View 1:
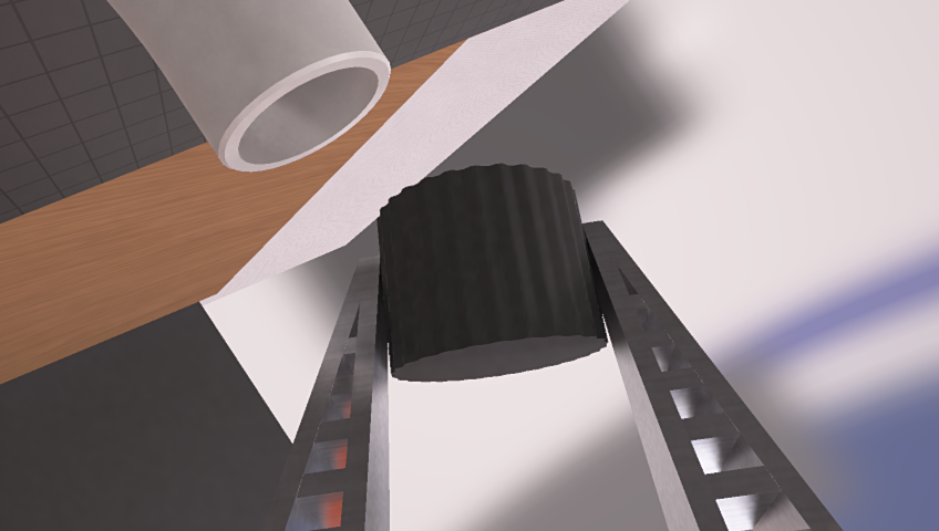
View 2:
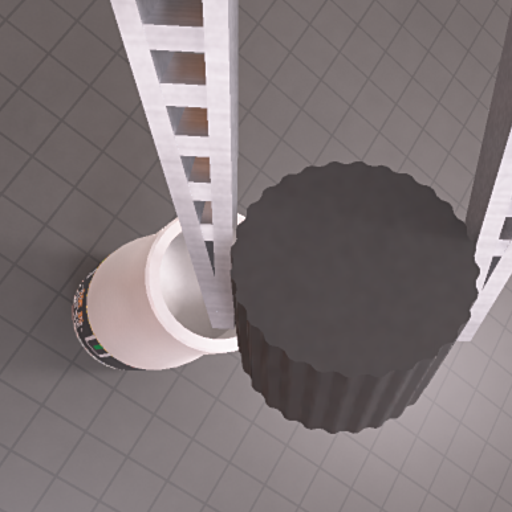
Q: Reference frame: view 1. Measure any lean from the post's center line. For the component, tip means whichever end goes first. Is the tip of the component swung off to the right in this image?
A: Yes.
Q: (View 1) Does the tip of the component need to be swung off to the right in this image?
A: No.
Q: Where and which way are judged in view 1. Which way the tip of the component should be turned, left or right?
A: It should be turned to the left.
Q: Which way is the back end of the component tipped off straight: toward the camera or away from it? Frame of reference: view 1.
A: The back end is tipped toward the camera.
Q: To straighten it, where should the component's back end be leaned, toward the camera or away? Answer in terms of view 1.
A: It should be leaned away from the camera.
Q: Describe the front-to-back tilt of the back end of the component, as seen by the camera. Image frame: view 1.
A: Leaning toward the camera
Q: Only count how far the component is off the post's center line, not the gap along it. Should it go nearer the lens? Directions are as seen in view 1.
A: Yes
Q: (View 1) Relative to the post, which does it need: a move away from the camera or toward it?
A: toward
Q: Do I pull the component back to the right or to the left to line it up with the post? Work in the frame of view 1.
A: left
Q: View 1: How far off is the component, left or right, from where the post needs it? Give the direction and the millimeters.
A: 14.2 mm right
